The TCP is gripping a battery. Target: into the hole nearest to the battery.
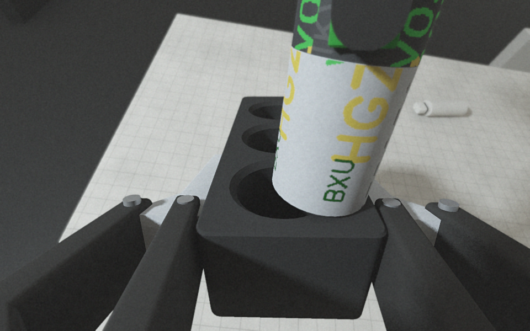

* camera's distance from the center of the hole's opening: 7.7 cm
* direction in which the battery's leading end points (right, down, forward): [-0.10, 0.85, 0.52]

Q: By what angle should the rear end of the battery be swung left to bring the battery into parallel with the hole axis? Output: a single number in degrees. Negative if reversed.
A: +6

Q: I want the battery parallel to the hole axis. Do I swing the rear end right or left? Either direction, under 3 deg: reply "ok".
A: left
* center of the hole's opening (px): (281, 183)
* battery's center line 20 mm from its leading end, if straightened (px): (326, 116)

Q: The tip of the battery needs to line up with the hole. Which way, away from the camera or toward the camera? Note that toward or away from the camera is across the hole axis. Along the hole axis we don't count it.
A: away

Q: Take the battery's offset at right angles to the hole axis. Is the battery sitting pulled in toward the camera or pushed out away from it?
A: Pulled in toward the camera, 1.5 mm.
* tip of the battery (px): (318, 185)
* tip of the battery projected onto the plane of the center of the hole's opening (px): (317, 189)
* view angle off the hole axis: 56 deg
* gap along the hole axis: 1.5 mm
